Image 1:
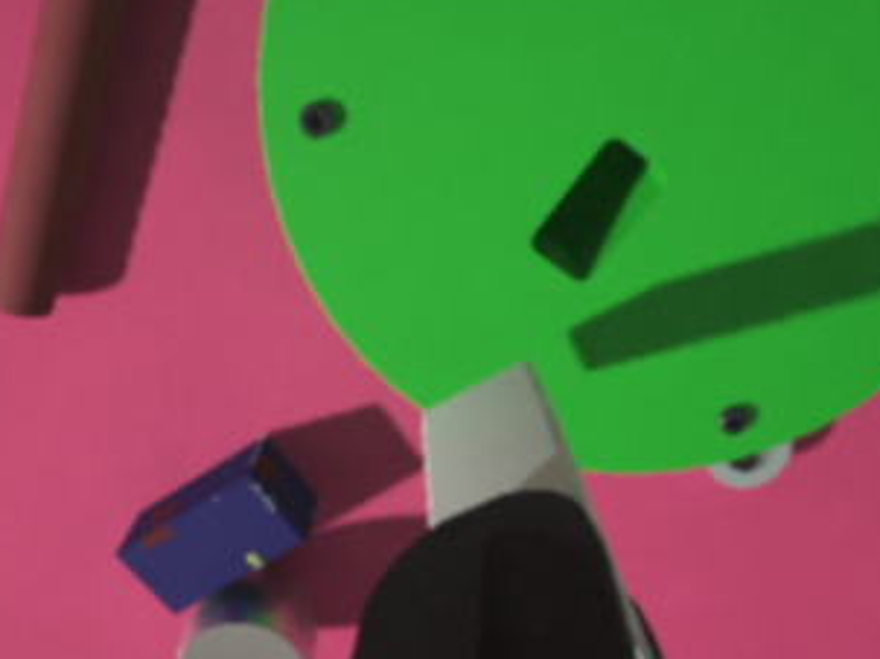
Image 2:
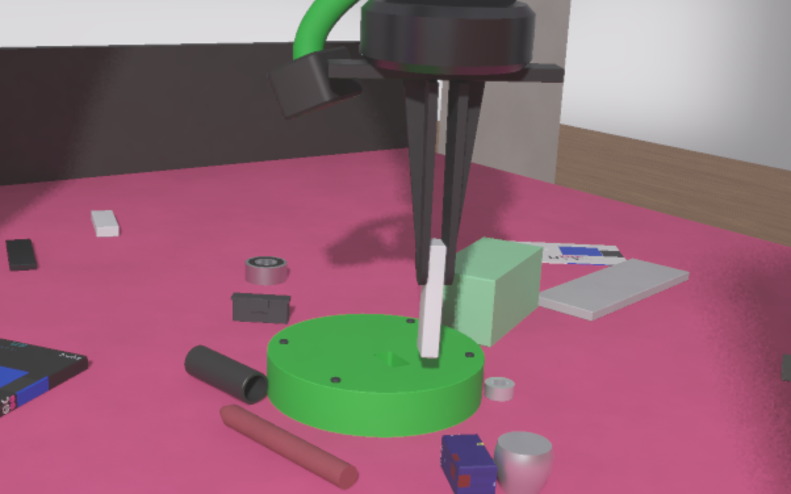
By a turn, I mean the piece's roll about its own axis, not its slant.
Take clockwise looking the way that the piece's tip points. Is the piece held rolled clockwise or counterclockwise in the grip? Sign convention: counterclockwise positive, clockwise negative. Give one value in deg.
0
